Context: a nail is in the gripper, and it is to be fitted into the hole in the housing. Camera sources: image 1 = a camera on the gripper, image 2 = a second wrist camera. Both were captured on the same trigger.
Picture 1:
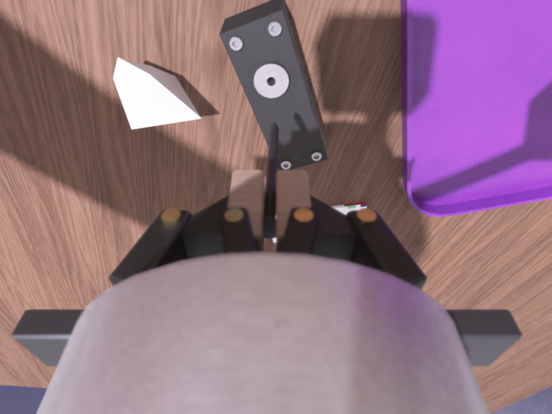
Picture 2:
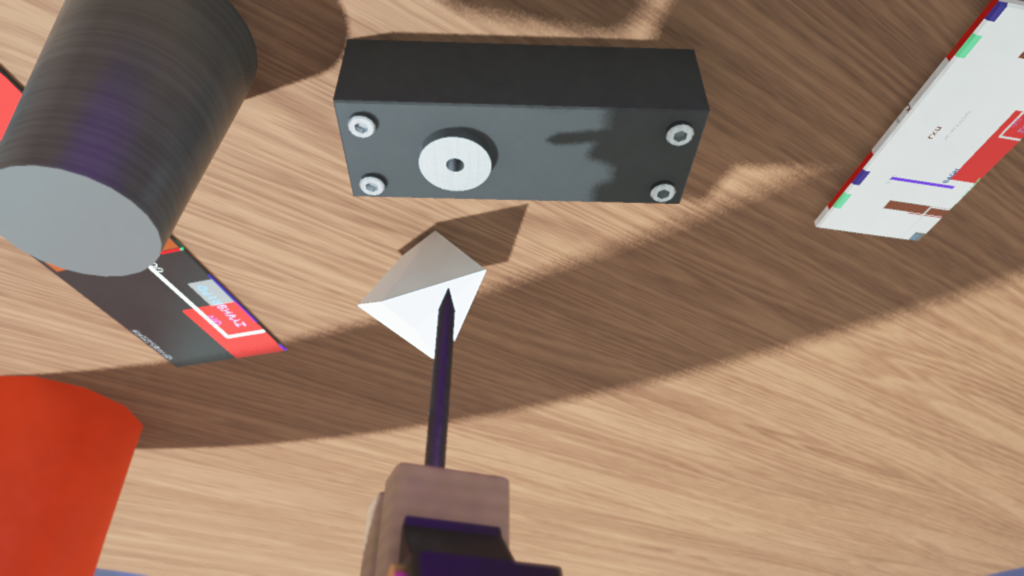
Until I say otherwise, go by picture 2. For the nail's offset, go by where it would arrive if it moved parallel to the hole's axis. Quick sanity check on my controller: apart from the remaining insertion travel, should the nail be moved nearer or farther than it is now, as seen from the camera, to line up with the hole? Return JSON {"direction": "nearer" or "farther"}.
{"direction": "farther"}

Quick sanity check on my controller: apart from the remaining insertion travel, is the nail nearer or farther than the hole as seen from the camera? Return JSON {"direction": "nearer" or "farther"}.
{"direction": "nearer"}

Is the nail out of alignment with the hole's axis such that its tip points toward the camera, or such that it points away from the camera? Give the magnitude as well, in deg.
toward, 1°

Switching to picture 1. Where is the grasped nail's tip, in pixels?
(274, 121)

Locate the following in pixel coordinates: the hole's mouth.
(271, 81)

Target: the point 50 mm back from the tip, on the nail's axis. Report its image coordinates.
(269, 214)

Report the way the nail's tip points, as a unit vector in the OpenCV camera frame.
[0.02, -0.70, 0.72]

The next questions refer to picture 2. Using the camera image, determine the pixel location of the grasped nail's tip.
(448, 288)

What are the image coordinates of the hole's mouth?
(455, 165)

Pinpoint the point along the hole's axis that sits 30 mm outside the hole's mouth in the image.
(447, 269)

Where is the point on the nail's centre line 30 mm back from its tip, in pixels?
(437, 433)

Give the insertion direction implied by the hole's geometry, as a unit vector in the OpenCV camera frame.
[0.00, -0.80, 0.60]

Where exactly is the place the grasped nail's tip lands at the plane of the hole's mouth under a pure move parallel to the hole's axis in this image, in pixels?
(457, 160)

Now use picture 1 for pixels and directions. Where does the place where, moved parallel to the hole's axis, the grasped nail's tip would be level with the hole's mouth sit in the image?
(274, 81)

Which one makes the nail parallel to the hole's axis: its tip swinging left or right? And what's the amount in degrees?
left, 1°
